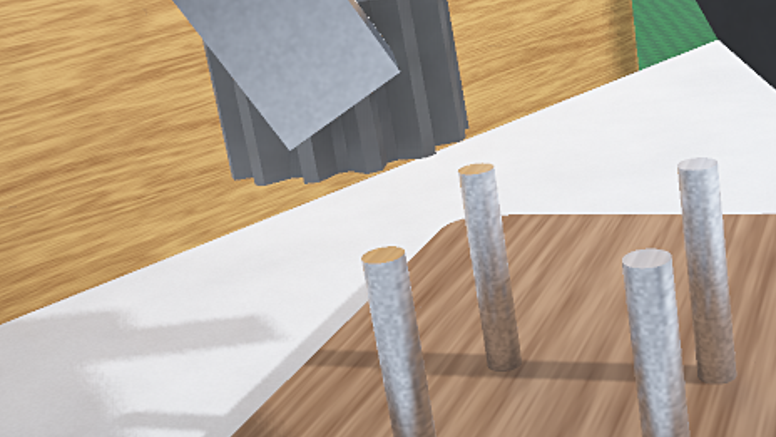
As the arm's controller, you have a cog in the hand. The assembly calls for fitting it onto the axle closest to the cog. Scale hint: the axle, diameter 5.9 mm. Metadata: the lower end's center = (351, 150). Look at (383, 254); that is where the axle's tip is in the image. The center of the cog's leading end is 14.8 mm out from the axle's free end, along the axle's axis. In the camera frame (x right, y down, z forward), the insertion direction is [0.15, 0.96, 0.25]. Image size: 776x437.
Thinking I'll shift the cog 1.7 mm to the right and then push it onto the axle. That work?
Not yet. Tilt the cog's back end 4° nearer to the camera, pivoting on its lower end. Then make that move, and guide it straight on.

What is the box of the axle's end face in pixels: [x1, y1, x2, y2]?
[361, 246, 405, 263]

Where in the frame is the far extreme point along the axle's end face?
(381, 247)

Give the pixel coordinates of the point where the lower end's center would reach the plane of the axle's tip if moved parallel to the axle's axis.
(370, 257)
